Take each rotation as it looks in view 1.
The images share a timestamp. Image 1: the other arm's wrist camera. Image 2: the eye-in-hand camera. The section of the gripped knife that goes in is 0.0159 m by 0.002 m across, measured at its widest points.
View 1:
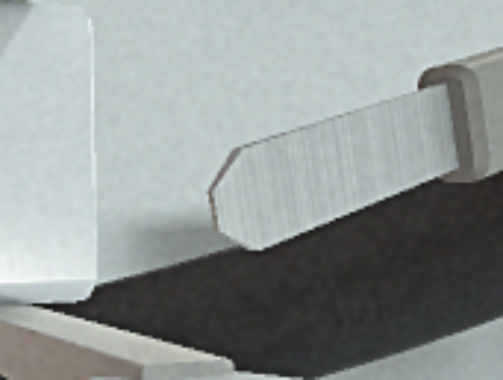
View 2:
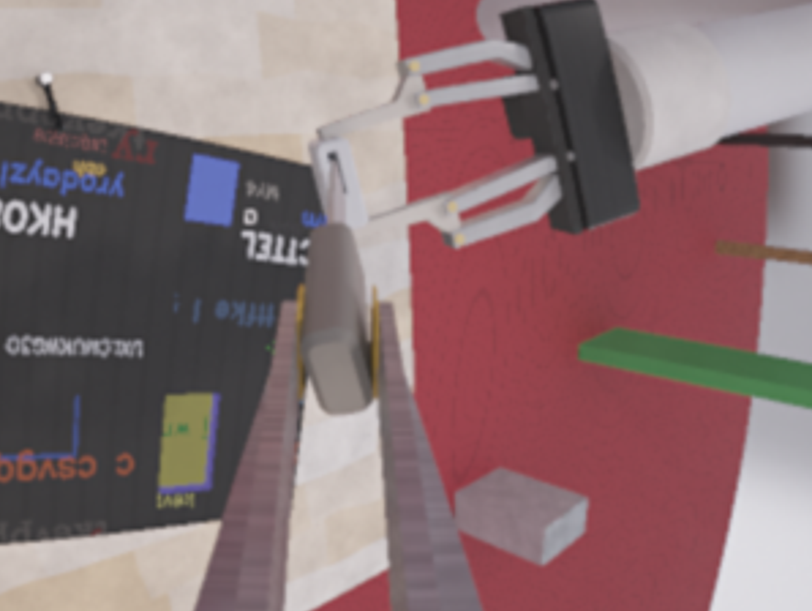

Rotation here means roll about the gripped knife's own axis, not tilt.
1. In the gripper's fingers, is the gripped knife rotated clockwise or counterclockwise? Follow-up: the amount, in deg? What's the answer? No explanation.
clockwise, 14 degrees
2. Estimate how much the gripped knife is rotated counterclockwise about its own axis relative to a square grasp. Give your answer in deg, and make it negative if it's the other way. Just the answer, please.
-14
